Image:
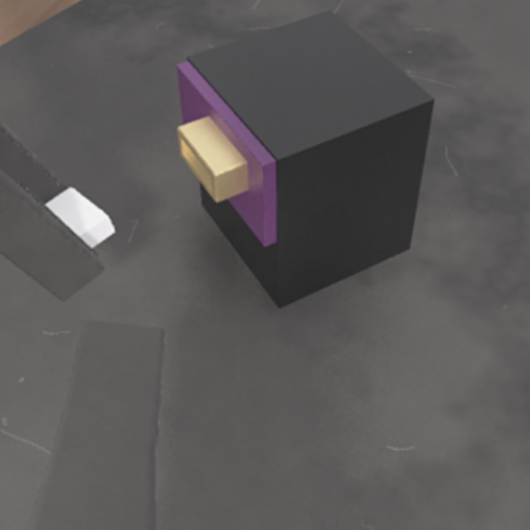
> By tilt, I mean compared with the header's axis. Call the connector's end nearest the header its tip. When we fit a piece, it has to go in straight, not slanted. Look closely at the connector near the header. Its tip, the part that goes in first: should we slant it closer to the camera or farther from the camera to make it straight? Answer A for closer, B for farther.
A

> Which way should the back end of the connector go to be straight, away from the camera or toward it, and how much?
Away from the camera, 5.2 degrees.

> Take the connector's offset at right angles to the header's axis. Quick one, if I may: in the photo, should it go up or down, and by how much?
Up, 1.2 mm

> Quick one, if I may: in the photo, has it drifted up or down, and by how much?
Down, 1.2 mm

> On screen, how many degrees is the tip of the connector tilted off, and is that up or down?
13.7°, up

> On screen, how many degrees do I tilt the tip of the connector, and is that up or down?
13.7°, down

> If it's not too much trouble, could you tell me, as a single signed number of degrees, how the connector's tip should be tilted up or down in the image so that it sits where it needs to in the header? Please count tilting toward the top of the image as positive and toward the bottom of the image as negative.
-13.7°
